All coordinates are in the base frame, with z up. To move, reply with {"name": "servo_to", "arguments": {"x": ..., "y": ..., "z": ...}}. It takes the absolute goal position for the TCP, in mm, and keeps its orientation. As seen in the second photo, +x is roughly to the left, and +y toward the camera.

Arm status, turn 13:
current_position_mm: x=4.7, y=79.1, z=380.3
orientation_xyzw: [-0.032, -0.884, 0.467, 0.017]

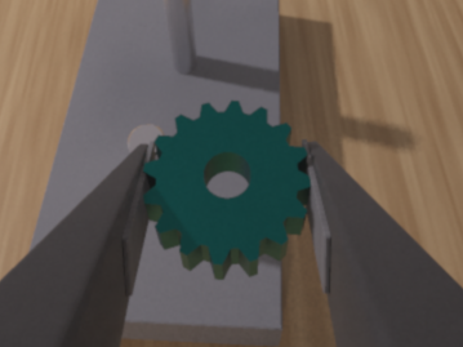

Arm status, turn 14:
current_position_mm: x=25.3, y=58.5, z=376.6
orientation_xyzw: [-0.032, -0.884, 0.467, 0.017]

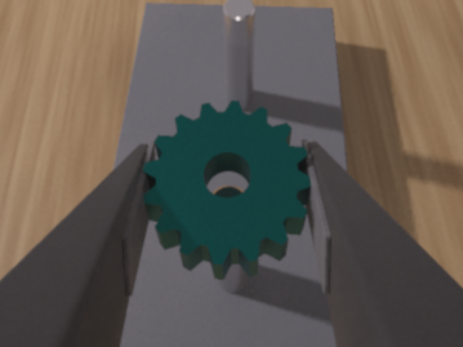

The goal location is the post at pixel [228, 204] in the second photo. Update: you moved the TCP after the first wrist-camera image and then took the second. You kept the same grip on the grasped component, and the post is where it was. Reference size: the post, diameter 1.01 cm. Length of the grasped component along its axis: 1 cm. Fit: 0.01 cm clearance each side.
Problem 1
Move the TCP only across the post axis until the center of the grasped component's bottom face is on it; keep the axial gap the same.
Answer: {"name": "servo_to", "arguments": {"x": 25.3, "y": 58.4, "z": 376.6}}
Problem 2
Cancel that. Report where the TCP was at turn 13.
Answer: x=4.7, y=79.1, z=380.3
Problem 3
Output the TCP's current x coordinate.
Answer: 25.3
